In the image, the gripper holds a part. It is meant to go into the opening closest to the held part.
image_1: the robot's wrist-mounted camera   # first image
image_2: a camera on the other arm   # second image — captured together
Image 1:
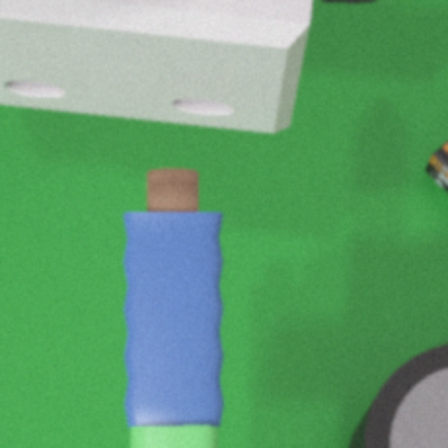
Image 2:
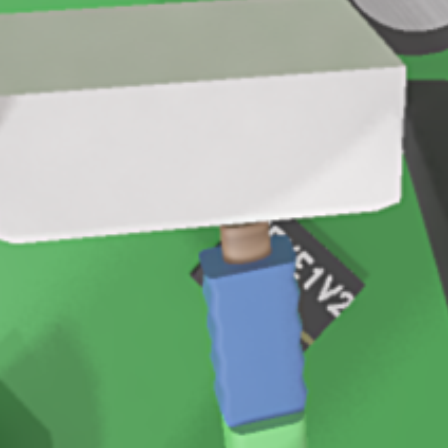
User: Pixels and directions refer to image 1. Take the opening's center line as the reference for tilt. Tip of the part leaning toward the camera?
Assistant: Yes
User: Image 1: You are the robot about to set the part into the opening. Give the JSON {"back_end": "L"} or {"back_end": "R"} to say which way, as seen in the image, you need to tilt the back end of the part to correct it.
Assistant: {"back_end": "L"}
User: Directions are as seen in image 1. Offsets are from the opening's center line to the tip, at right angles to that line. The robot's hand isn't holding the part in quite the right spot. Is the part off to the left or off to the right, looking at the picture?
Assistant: It's off to the left.
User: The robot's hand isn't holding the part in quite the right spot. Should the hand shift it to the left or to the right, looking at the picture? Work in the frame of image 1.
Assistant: It should shift it to the right.
